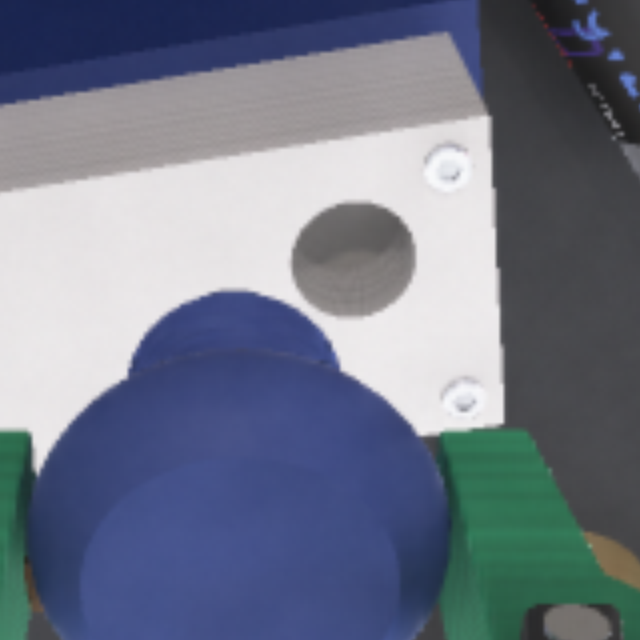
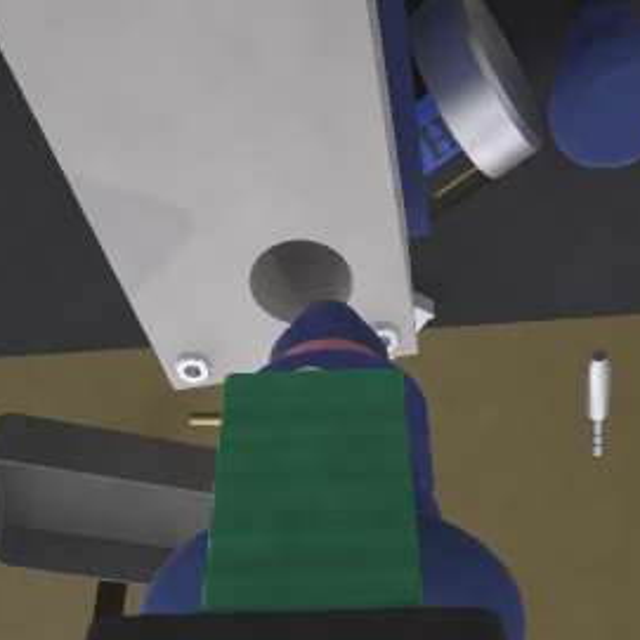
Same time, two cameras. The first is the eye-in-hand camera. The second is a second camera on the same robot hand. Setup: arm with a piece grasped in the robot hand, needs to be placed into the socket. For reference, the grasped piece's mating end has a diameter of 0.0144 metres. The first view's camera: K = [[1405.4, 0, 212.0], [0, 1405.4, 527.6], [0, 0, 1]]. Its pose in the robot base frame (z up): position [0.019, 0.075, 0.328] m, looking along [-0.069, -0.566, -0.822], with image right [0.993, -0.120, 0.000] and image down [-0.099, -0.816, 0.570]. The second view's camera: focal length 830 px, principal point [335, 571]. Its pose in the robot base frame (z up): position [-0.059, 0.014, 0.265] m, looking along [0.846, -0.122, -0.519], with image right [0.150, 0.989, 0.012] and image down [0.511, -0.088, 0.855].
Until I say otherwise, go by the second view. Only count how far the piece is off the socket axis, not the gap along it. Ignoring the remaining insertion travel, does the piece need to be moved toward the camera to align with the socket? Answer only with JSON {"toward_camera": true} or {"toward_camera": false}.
{"toward_camera": false}

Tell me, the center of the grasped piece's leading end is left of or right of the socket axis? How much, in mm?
Right, 4 mm

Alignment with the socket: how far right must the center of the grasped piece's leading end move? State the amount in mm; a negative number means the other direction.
-4

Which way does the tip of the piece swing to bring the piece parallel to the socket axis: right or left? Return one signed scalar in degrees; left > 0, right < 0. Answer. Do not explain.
0
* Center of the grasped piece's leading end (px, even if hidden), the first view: [232, 320]
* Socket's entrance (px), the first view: [353, 261]
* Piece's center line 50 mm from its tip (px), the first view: [239, 590]
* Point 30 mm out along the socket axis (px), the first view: [375, 371]
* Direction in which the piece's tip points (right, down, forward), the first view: [0.00, -0.57, 0.82]
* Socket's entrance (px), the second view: [301, 284]
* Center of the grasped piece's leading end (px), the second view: [328, 322]
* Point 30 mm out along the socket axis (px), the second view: [299, 430]
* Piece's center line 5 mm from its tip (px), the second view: [329, 351]
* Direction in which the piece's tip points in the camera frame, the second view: [-0.01, -0.85, 0.52]
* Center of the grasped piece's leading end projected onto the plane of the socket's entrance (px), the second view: [327, 190]
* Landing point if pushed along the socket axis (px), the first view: [230, 227]

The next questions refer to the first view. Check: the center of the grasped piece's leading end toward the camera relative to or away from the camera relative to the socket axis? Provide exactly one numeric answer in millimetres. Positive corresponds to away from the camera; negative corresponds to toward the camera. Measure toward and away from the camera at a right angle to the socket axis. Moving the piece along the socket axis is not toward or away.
-7

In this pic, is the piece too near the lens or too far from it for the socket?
Too near
